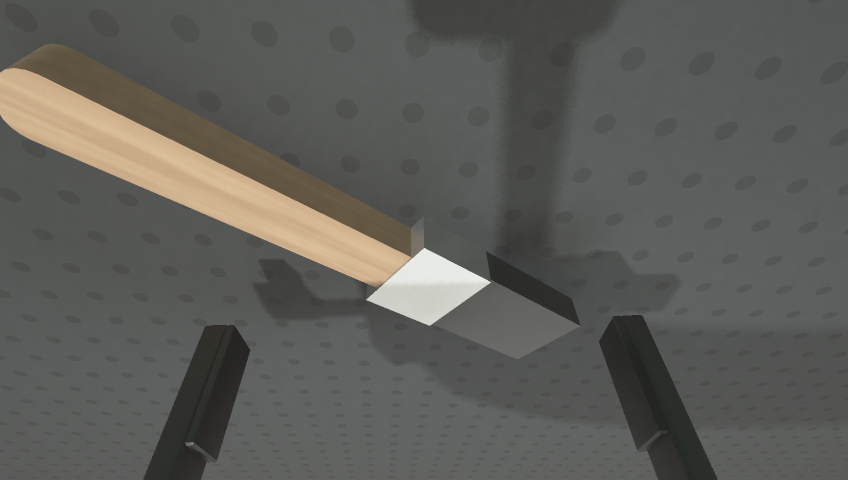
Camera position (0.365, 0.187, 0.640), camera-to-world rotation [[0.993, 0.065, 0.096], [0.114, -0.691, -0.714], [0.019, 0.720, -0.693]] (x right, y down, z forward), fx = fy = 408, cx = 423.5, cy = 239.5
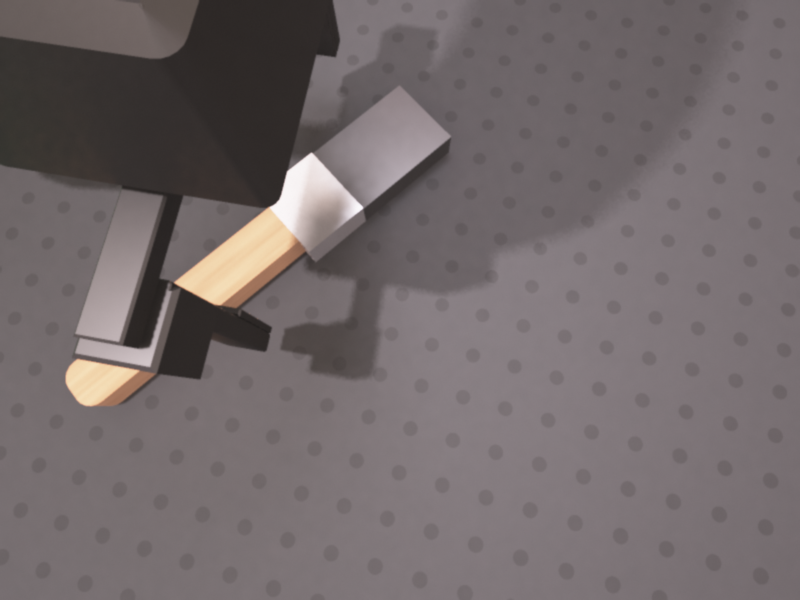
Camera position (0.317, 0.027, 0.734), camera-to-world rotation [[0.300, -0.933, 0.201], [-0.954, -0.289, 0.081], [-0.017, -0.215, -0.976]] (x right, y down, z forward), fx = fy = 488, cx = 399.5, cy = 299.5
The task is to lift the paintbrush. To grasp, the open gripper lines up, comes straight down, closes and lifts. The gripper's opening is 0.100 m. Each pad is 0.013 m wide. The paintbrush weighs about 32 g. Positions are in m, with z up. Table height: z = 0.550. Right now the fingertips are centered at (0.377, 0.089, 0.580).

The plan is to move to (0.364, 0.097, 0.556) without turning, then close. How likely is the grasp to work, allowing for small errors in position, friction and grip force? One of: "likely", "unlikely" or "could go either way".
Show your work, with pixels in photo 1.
Open fingertips: (215, 248) and (548, 240)
Their height above the table: 0.006 m
Way in: clear.
The fingers overlap it by 0.007 m from their tips.
Width at the pads: 0.053 m
Once gripped, the pads press on it about 5° from head-on.
Weight: about 32 g
Center of mass: (386, 255), 0.004 m horizontally from the middle of where it's gripped
The pads can hold that.
Answer: likely

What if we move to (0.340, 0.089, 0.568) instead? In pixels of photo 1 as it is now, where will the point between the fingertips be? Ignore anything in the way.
(294, 288)

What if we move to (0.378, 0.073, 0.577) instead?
(420, 348)
